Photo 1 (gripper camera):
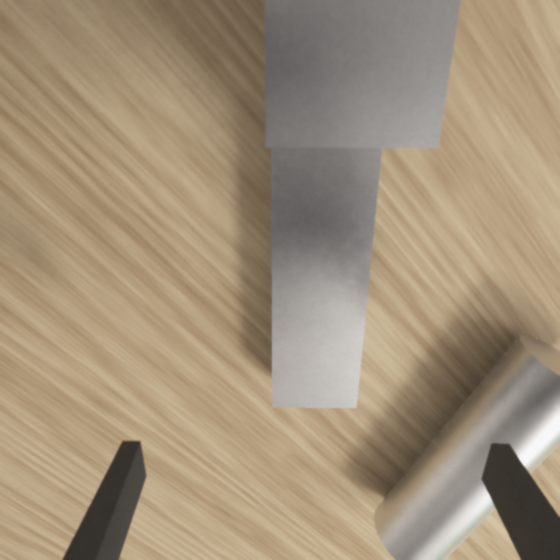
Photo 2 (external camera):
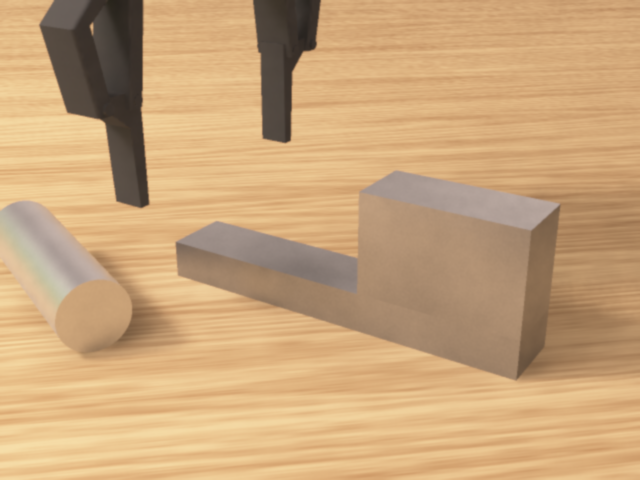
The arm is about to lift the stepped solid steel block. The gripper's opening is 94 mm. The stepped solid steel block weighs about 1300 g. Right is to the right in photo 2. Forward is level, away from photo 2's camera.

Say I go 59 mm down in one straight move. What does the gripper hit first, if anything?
The table
